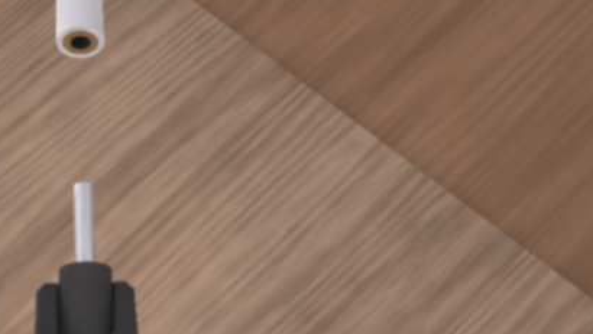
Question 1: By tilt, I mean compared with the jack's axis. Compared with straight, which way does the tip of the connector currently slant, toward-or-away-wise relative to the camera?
Toward the camera
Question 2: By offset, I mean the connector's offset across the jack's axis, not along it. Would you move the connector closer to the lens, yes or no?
Yes
